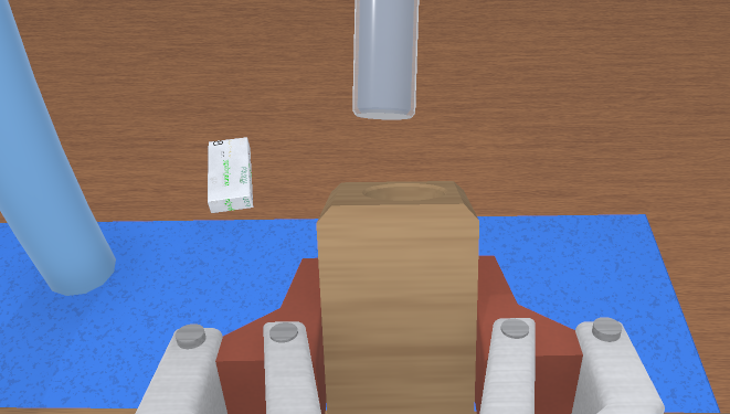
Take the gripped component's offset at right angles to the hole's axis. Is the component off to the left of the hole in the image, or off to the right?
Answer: It's off to the left.

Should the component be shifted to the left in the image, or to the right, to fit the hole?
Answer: It should be shifted to the right.

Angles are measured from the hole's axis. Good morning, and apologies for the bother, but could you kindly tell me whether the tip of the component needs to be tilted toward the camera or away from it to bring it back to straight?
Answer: Away

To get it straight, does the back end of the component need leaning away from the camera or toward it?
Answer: Toward the camera

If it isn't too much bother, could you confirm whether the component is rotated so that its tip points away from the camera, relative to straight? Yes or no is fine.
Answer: No

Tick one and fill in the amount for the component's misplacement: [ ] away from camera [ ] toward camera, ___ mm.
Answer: Away from camera, 24 mm

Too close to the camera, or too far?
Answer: Too far.

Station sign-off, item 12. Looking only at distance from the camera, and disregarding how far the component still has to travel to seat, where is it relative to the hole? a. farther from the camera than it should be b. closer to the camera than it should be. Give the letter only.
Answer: a

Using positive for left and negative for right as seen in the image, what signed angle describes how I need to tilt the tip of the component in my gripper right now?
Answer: -3°

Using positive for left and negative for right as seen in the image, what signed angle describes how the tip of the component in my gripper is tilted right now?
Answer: 3°
